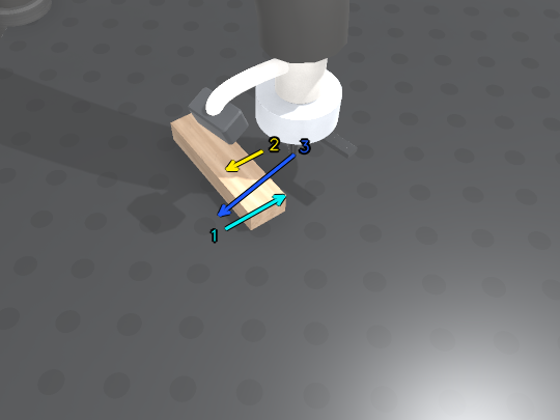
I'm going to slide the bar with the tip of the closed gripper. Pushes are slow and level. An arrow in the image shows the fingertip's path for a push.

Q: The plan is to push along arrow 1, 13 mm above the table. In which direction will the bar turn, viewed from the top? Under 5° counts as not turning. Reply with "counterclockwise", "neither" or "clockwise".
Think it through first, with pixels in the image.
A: The push goes from (226, 228) to (283, 196).
In the image, it goes mostly right.
The center of mass is at (225, 165).
The push's line passes below the center of mass.
Pushing right, below the center of mass, turns it counterclockwise.
Answer: counterclockwise
